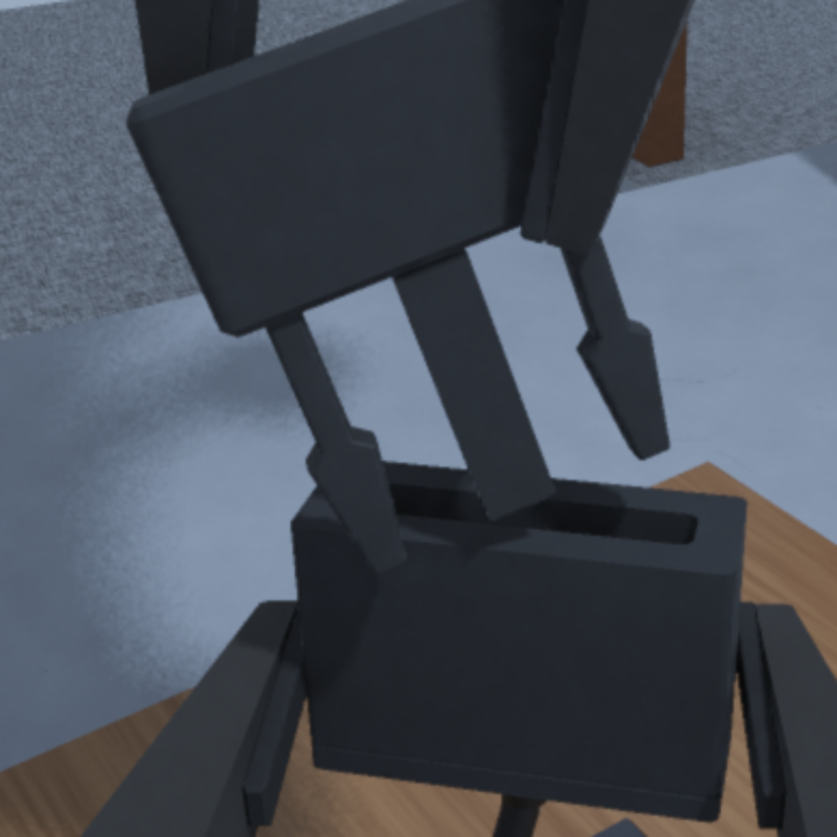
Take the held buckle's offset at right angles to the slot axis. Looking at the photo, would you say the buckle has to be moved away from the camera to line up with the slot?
Yes
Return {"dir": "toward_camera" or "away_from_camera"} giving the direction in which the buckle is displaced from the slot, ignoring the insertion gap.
{"dir": "toward_camera"}
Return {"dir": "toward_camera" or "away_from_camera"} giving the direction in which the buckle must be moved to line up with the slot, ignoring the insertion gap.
{"dir": "away_from_camera"}
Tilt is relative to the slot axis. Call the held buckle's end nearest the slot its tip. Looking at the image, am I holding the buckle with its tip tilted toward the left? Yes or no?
No
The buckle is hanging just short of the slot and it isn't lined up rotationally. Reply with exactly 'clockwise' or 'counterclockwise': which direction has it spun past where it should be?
counterclockwise
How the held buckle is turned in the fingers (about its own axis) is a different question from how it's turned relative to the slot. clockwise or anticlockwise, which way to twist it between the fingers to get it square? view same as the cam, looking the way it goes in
clockwise
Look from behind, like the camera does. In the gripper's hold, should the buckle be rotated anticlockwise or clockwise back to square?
It should be rotated clockwise by 27 degrees.
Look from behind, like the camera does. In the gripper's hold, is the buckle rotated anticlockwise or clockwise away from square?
It's rotated anticlockwise by 27 degrees.
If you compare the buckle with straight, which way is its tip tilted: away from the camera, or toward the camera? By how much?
Toward the camera, 3 degrees
